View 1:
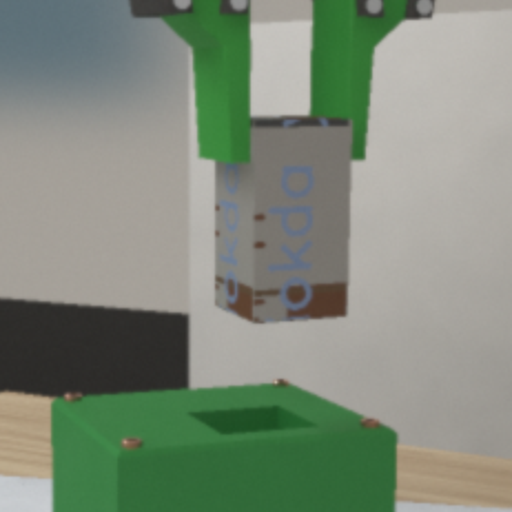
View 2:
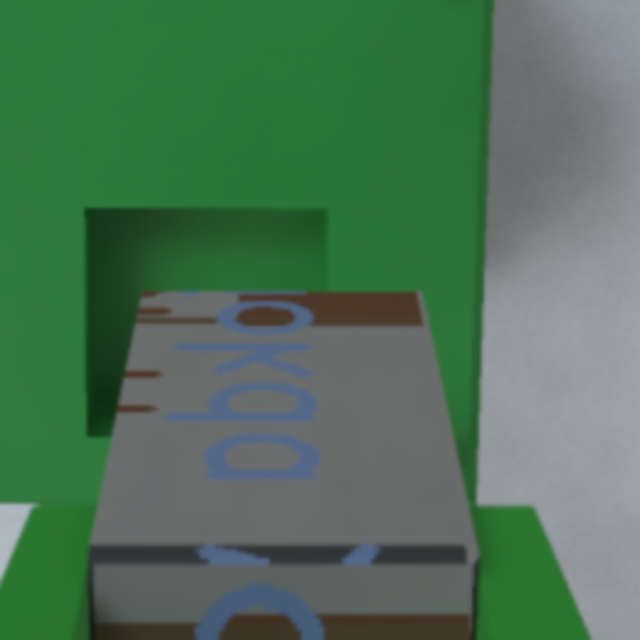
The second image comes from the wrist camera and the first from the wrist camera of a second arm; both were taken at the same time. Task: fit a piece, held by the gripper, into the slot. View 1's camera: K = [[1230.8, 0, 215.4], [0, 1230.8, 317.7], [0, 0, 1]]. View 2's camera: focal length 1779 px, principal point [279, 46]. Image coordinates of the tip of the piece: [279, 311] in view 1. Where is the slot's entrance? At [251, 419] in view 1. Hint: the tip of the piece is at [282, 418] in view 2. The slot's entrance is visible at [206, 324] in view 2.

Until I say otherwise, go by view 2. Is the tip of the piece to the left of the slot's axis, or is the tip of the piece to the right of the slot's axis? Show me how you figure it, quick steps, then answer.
Tip at [282, 418], slot at [206, 324]
Gap along the axis ≈ 29.9 mm
Pushed straight in, it lands at [276, 322]
Its miss has a component of 70.2 px to the right
Scale that way ≈ 8.47 px/mm
Offset = 70.2 / 8.47 = 8.3 mm
Final answer: right
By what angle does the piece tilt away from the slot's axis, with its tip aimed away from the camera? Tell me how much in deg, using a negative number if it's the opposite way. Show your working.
Tip at [282, 418]
30 mm back along its center line: [282, 570]
If it were straight, that would be at [290, 553]
The difference has a component of 16.5 px further from the camera
At about 10.96 px/mm, that's 16.5 / 10.96 = 1.5 mm
Its back end leans asin(1.5 / 30) = 3° that way, so its tip points nearer to the camera
Final answer: -3
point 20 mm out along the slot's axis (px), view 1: [252, 348]
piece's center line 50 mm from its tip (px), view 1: [282, 129]
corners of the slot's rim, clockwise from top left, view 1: [186, 412], [278, 405], [320, 426], [222, 434]
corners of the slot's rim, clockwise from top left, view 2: [84, 206], [328, 208], [324, 438], [86, 437]
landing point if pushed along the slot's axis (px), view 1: [278, 417]
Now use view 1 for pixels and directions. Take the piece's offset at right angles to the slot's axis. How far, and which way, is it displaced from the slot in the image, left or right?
7.5 mm right
